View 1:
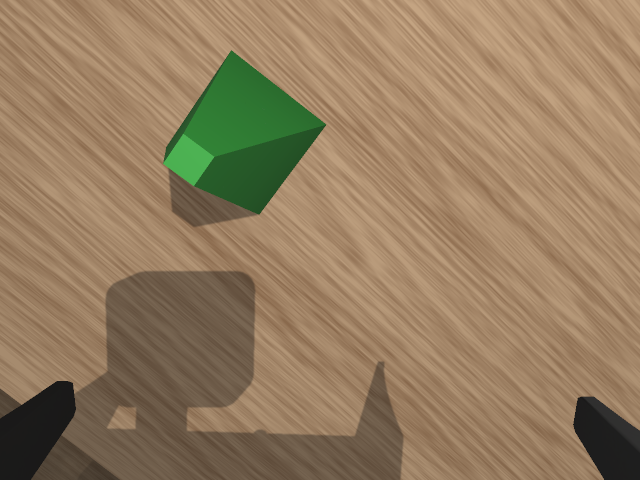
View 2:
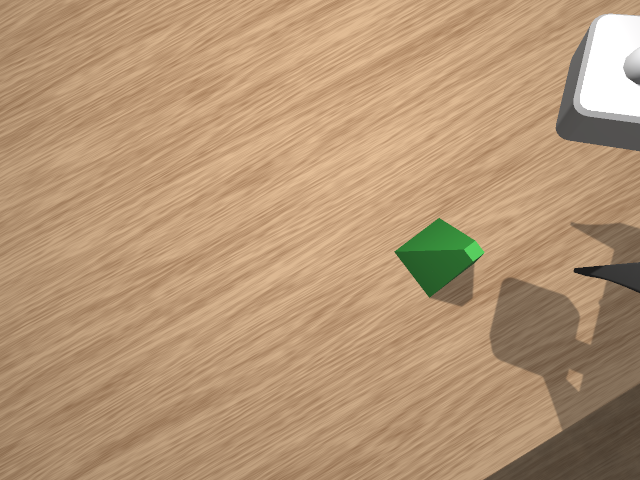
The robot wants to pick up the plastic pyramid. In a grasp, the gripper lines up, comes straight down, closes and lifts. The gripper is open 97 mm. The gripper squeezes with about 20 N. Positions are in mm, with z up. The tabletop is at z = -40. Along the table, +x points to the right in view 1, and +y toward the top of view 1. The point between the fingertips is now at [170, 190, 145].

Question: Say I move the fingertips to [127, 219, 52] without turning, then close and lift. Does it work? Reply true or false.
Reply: false
